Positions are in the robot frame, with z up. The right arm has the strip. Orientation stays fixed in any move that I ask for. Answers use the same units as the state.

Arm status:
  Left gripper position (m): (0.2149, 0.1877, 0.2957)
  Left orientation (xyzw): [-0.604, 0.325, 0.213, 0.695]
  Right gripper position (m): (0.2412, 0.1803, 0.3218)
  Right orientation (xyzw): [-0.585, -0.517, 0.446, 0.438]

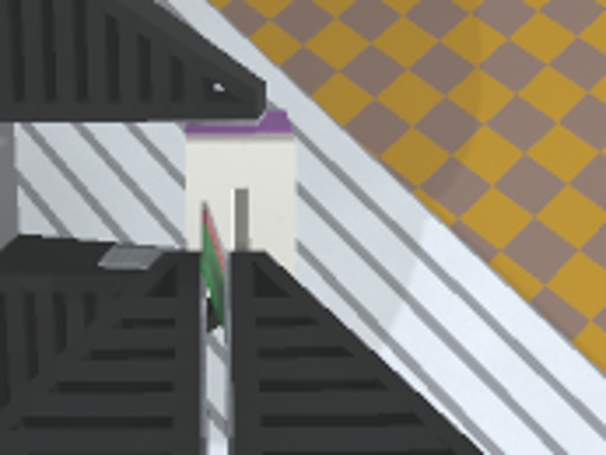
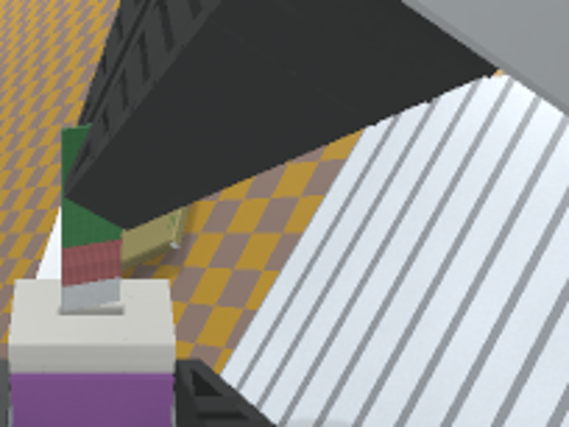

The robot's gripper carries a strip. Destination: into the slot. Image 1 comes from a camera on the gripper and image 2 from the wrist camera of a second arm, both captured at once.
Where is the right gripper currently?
(0.2412, 0.1803, 0.3218)
